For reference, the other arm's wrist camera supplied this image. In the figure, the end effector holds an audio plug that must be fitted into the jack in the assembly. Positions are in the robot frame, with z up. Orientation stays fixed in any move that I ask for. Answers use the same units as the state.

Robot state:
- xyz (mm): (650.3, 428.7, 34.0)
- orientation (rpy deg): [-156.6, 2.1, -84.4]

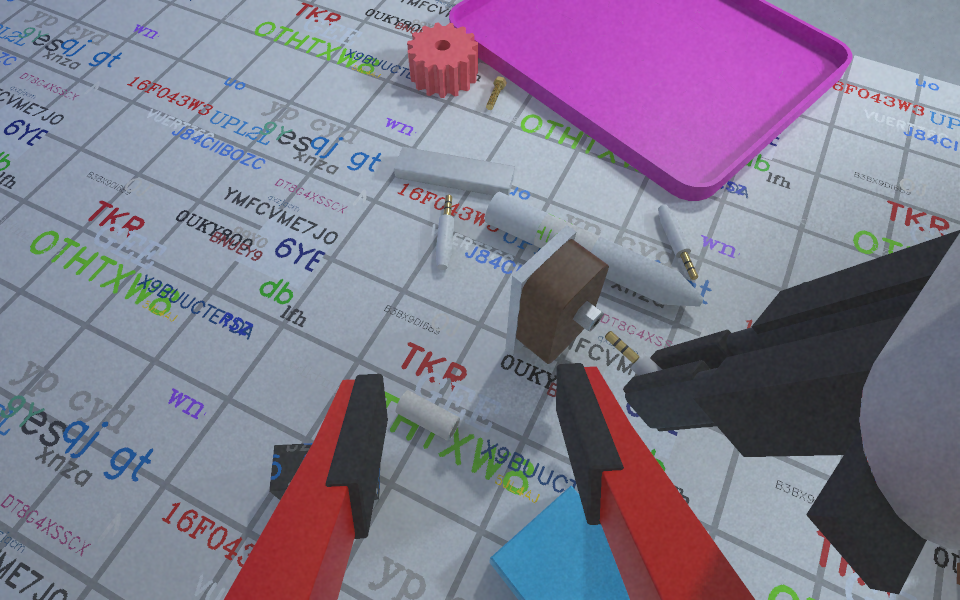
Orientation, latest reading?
[-156.6, 2.1, -84.4]
